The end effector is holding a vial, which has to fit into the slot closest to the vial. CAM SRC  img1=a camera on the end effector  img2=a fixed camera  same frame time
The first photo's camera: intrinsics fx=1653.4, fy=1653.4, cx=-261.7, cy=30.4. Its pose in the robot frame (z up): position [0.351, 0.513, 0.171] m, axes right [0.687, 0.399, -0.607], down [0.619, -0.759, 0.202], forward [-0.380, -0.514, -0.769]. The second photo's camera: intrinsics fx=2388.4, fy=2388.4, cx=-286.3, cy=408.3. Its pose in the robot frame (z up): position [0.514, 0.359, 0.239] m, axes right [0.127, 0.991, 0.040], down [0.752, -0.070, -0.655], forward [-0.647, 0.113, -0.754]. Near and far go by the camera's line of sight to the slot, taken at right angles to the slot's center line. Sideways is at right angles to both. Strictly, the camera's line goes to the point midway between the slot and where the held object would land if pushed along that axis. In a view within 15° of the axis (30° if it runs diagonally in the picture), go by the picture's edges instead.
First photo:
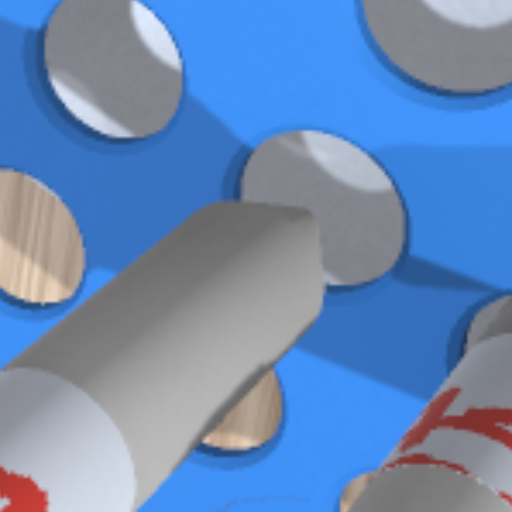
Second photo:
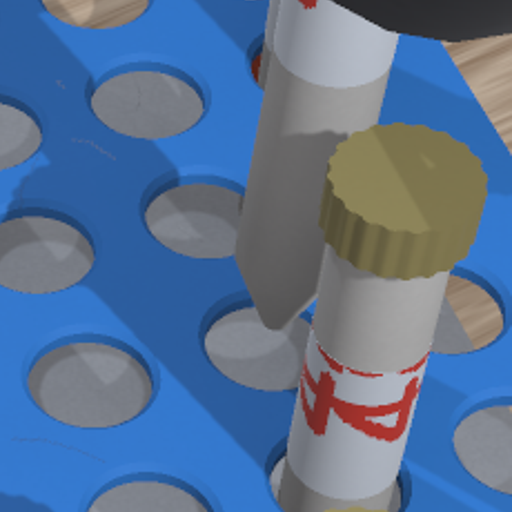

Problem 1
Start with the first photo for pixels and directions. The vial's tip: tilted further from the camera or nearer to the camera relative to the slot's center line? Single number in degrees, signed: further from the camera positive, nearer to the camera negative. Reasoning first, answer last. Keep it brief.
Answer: Tip at (300, 224)
30 mm back along its center line: (126, 384)
If it were straight, that would be at (121, 390)
The difference has a component of 7.5 px nearer to the camera
At about 11.62 px/mm, that's 7.5 / 11.62 = 0.6 mm
Its back end leans asin(0.6 / 30) = 1° that way, so its tip points further from the camera
Answer: 1
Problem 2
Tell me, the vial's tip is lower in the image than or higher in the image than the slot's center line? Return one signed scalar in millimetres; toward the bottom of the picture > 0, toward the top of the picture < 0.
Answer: -0.2
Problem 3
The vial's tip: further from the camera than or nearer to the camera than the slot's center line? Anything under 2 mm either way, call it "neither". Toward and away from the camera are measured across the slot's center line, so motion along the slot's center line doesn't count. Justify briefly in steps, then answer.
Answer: The first photo: tip at (300, 224), slot at (312, 216)
The second photo: tip at (274, 320), slot at (268, 338)
Let g be the gap along the axis, d the offset away from the first photo's camera, and s the offset downward in the first photo
s ≈ -0.2 mm
In the first photo it looks 1.1 mm out along the axis: 0.52 g + 0.85 d = 1.1
In the second photo it looks 2.1 mm out along the axis: 0.67 g - 0.21 d - 0.71 s = 2.1
Solving: g = 2.8 mm, d = -0.4 mm
Answer: neither
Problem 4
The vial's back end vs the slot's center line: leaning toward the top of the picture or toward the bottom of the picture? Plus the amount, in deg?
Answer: 0 degrees
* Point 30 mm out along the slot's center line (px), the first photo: (139, 377)
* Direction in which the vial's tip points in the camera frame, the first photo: [0.63, -0.27, 0.73]
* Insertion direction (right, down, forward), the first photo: [0.64, -0.28, 0.72]
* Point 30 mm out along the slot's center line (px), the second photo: (303, 146)
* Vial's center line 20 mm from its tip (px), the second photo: (302, 194)
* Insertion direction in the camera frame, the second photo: [0.06, 0.64, 0.77]
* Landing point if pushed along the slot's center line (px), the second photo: (271, 337)
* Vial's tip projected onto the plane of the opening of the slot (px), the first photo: (314, 211)
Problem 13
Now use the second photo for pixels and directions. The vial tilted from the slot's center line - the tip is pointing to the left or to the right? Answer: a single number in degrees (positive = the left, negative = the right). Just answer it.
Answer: 1
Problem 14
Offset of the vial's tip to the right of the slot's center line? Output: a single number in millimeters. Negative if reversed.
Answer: 0.4
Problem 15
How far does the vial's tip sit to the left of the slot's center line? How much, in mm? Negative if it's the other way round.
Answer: -0.4
